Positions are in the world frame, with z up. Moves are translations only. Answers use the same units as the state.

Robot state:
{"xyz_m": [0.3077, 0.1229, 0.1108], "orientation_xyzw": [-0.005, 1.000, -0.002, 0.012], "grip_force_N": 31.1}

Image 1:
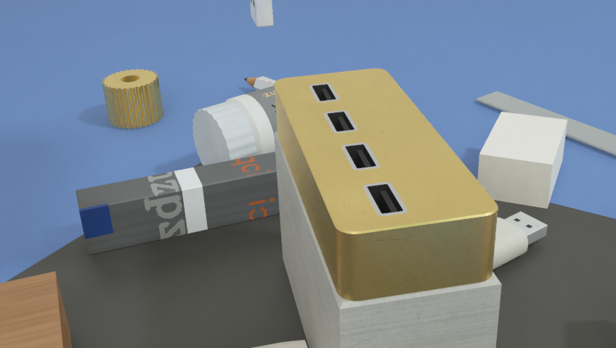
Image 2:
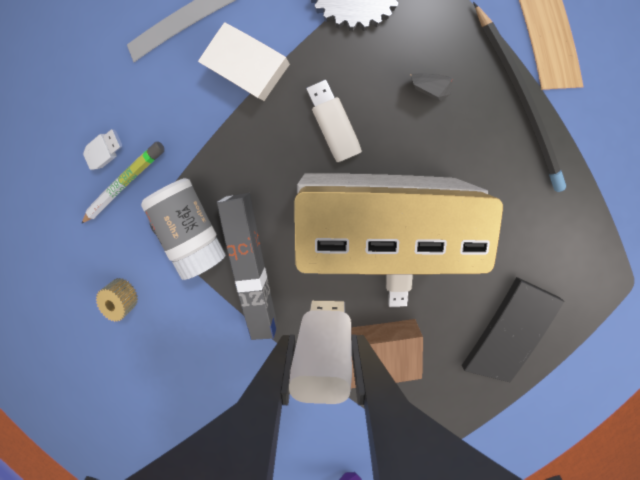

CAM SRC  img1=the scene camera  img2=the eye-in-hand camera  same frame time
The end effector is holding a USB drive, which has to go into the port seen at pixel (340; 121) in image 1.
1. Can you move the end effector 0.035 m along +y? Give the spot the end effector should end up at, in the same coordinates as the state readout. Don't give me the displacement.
[0.3077, 0.1579, 0.1108]
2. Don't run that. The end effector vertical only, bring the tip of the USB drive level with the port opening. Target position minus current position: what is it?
[0.0000, 0.0000, -0.0223]
